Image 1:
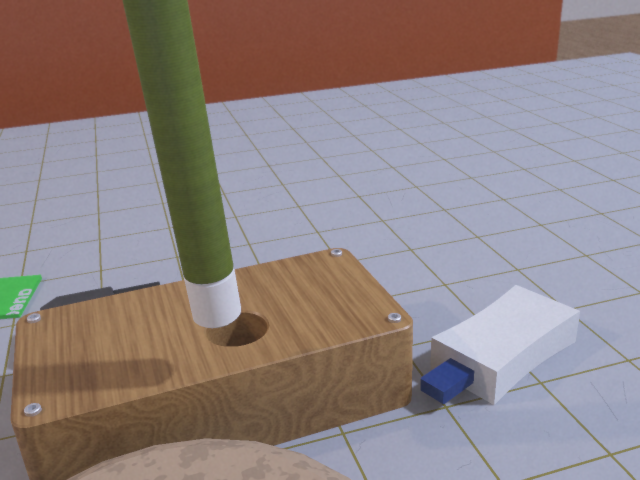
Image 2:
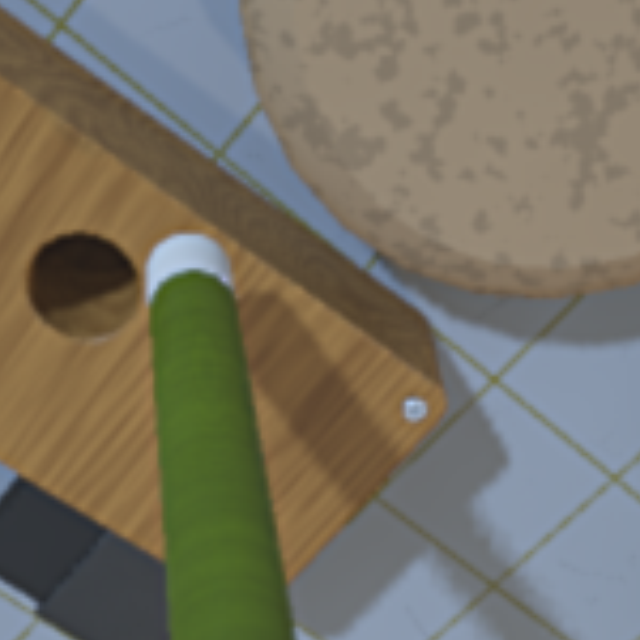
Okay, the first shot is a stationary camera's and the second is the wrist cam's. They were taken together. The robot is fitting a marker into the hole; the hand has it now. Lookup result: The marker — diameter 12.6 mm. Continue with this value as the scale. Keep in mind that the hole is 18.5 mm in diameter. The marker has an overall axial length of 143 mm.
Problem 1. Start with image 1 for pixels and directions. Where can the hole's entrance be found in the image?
[236, 327]
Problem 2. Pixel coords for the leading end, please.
[217, 315]
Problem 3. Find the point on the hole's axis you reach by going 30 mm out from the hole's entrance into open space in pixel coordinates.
[225, 237]
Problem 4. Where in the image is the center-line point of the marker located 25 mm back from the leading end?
[201, 232]
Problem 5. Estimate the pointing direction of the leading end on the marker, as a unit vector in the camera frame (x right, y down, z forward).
[0.08, 0.86, 0.51]
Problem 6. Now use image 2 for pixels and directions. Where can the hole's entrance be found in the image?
[83, 288]
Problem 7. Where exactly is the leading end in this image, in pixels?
[188, 271]
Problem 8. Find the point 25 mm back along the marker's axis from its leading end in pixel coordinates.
[197, 343]
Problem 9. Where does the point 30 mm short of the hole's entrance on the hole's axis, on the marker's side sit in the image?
[64, 372]
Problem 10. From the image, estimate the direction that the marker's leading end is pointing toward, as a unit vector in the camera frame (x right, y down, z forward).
[-0.08, -0.58, 0.81]
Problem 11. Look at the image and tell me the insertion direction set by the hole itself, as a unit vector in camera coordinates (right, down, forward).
[0.00, -0.59, 0.81]
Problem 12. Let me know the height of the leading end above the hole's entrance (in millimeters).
17.8
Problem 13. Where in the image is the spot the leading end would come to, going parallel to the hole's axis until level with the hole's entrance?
[192, 226]
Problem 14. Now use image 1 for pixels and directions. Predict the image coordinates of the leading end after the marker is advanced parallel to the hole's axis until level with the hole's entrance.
[224, 370]
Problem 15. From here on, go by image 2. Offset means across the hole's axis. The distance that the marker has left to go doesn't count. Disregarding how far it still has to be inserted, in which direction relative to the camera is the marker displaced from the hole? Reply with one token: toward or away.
toward
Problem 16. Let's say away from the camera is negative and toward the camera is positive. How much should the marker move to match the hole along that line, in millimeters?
-13.8 mm
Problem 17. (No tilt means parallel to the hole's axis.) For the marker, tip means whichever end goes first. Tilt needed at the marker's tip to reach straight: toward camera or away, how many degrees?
Toward, 2°
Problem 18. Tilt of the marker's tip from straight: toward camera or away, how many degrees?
Away, 2°
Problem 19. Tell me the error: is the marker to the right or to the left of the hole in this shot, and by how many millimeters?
To the right, 15.7 millimeters
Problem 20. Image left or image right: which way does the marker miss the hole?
Image right
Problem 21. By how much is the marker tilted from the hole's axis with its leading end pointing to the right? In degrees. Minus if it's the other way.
-5
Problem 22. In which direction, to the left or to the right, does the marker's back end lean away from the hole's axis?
right
